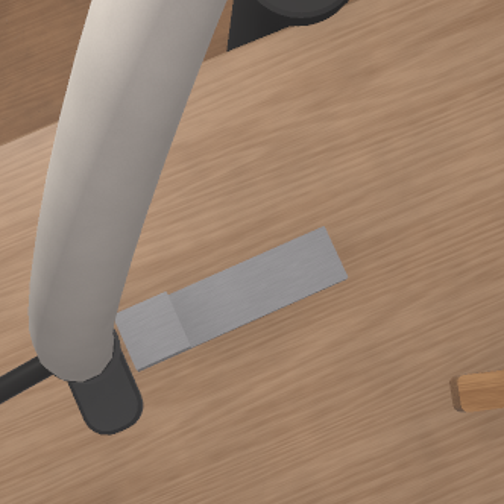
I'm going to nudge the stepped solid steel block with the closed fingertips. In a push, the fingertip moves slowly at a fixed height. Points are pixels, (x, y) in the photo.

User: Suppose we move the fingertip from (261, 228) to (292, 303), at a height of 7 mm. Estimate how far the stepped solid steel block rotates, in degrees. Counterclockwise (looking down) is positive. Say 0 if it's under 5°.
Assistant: -30
